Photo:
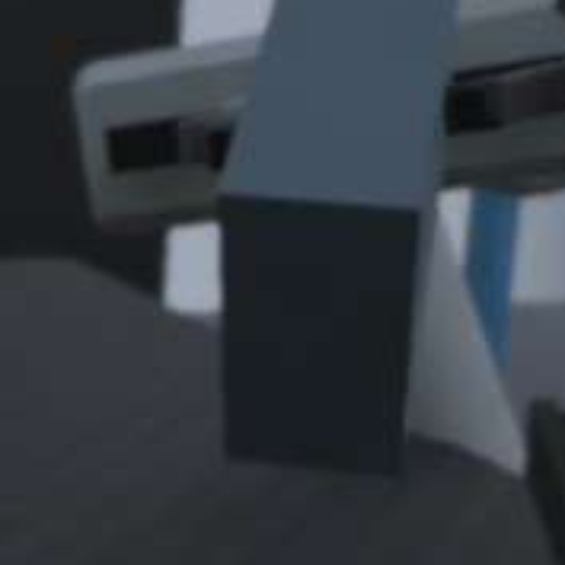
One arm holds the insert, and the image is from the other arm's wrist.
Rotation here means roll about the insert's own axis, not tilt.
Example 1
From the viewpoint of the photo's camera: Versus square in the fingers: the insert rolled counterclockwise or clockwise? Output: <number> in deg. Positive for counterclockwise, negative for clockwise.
-15.7
